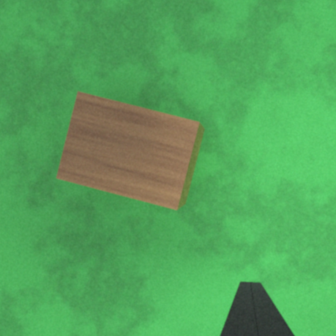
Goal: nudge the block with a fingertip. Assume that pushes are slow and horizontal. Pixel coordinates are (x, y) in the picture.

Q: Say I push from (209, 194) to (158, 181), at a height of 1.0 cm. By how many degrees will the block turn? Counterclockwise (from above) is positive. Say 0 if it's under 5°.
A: -14
